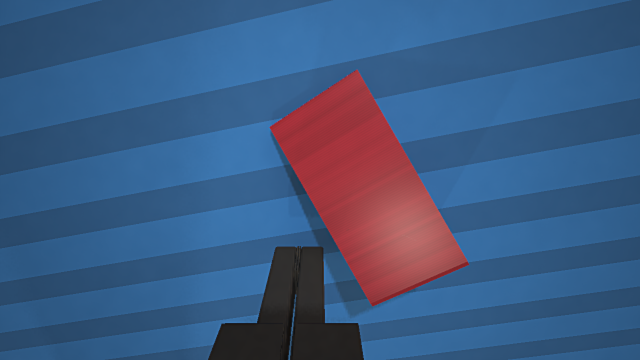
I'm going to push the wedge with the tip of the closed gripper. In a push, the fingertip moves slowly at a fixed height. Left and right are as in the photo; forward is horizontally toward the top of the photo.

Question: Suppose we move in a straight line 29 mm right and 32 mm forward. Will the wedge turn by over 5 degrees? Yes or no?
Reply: Yes

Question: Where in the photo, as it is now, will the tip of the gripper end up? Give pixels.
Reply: (362, 198)

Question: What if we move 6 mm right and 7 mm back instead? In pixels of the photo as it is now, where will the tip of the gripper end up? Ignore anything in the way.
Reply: (312, 269)

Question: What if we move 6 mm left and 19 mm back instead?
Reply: (290, 285)
